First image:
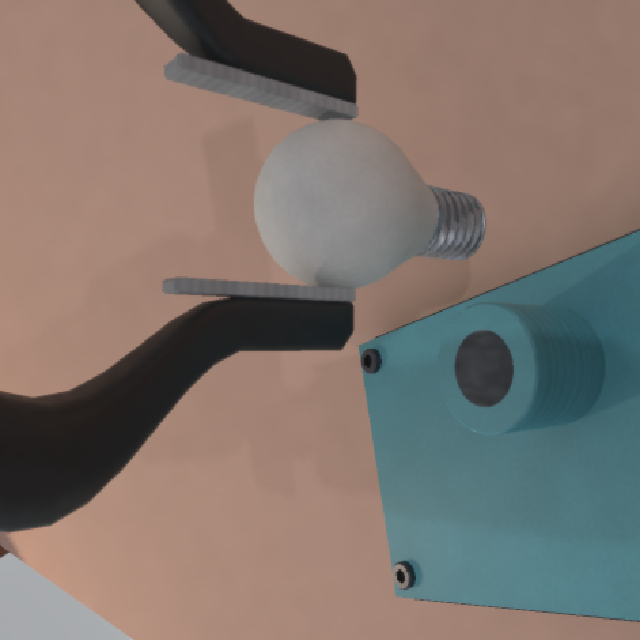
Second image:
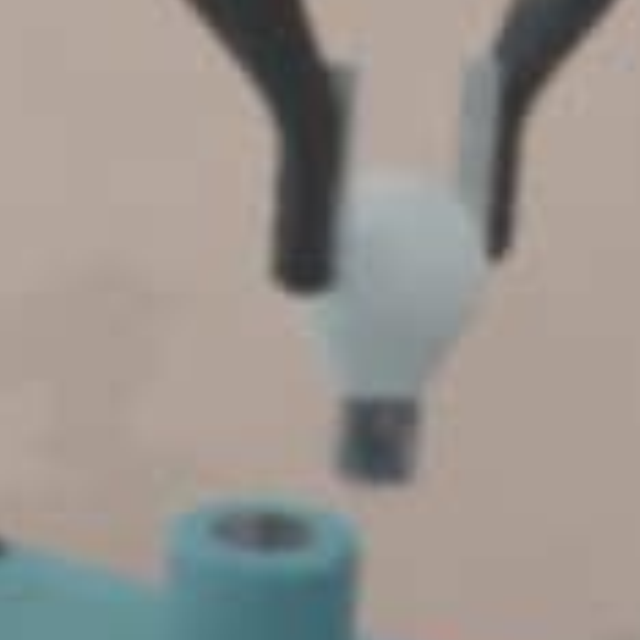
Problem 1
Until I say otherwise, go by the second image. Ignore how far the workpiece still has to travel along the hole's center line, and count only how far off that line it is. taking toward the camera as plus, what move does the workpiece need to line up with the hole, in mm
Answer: +21 mm

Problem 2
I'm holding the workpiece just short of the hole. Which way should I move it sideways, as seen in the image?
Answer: Left.

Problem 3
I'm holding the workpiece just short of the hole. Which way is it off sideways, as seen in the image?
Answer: Right.
